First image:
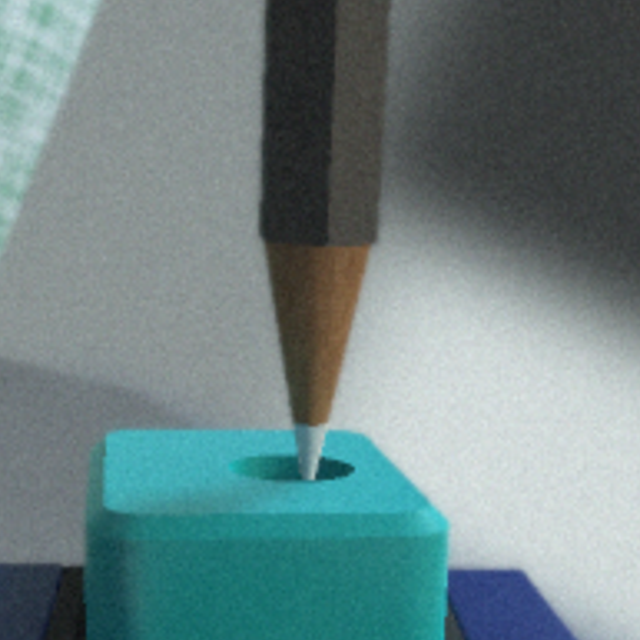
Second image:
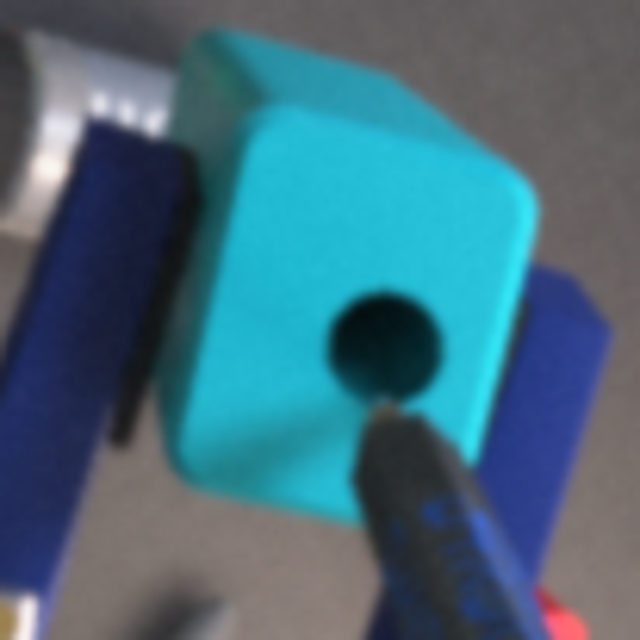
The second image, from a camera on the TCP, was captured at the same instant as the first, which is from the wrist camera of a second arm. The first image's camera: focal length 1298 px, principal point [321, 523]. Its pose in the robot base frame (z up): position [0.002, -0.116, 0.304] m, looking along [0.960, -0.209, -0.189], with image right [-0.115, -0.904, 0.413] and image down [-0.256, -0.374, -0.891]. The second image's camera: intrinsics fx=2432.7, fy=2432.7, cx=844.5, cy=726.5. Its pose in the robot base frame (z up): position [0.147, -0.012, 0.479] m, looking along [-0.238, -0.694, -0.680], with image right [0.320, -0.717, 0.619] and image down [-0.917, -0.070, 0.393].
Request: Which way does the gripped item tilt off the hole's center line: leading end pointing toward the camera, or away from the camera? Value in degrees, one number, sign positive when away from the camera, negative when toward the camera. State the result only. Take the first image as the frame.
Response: 3
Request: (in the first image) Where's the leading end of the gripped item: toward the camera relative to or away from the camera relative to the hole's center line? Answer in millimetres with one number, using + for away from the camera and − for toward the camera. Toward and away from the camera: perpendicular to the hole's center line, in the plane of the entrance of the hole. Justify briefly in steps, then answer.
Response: The first image: leading end at [307, 478], hole at [291, 467]
The second image: leading end at [379, 404], hole at [385, 349]
Let g be the gap along the axis, d the offset away from the first image's camera, and s the offset to the right in the first image
s ≈ 1.4 mm
In the first image it looks -0.9 mm out along the axis: 0.98 g + 0.21 d = -0.9
In the second image it looks -3.2 mm across the axis (right is positive): 0.81 d + 0.59 s = -3.2
Solving: g = 0.1 mm, d = -5.0 mm
Final answer: -5.0
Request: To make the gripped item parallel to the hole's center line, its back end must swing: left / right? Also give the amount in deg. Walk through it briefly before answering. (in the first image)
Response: Leading end at [307, 478]
30 mm back along its center line: [322, 97]
If it were straight, that would be at [318, 98]
The difference has a component of 4.0 px right
At about 13.04 px/mm, that's 4.0 / 13.04 = 0.3 mm
Its back end leans asin(0.3 / 30) = 1° that way, so its leading end points left
Final answer: left, 1 deg
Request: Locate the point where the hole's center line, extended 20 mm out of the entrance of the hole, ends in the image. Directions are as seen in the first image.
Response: [297, 230]
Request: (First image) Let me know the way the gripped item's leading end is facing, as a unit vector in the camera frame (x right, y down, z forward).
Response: [-0.04, 0.95, 0.31]
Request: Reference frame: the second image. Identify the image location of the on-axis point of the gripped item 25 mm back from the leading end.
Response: [413, 484]
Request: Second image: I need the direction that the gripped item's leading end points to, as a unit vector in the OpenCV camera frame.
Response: [-0.28, -0.38, 0.88]
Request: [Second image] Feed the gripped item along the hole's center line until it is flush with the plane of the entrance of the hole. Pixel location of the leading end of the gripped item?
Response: [379, 404]
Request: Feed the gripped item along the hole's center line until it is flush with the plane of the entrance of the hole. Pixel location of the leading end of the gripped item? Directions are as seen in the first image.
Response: [307, 480]
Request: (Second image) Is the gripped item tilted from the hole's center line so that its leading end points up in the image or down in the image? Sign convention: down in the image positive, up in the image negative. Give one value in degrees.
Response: -3
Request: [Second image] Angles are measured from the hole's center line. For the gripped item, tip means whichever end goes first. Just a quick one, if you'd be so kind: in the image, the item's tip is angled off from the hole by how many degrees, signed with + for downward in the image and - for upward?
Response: -3°
